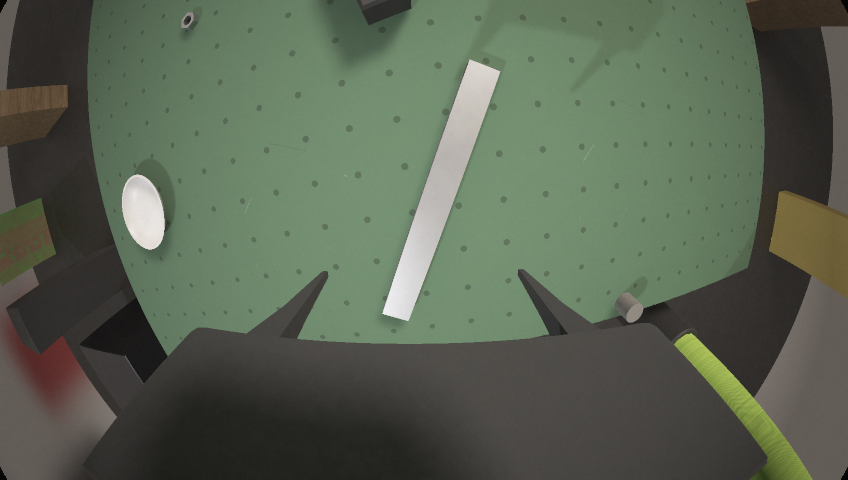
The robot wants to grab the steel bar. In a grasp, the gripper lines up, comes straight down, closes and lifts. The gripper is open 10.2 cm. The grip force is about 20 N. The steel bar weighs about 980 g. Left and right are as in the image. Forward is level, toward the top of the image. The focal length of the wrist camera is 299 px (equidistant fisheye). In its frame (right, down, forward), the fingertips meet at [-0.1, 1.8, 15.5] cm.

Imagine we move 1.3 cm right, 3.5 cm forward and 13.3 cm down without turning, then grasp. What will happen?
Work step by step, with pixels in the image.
Open fingertips: [380, 174] and [490, 174]
Their height above the table: 0.5 cm
Way in: clear.
The fingers overlap it by 1.2 cm from their tips.
Width at the pads: 3.0 cm
Once gripped, the pads press on it about 15° from head-on.
Weight: about 980 g
Center of mass: [436, 199], 2.5 cm horizontally from the middle of where it's gripped
That's more twist than the pads can resist.
Answer: It swings in the fingers, since they grip too far from its center of mass.

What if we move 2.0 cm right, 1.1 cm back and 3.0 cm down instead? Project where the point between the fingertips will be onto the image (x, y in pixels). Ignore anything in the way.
[454, 268]

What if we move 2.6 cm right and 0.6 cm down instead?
[470, 268]

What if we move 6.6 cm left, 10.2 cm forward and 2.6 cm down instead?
[306, 84]

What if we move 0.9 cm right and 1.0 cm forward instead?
[441, 255]

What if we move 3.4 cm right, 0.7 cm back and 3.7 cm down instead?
[475, 257]

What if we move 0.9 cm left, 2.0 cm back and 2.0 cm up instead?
[404, 327]

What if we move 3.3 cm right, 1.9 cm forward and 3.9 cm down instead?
[475, 219]

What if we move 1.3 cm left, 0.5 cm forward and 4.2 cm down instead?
[402, 237]
